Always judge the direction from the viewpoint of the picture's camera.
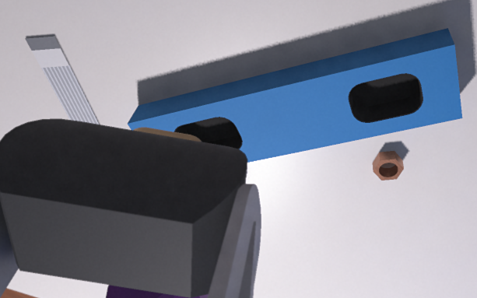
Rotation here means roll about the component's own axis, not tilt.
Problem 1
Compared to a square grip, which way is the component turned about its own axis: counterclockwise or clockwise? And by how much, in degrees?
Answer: clockwise, 10°
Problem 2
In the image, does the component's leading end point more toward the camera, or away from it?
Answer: away
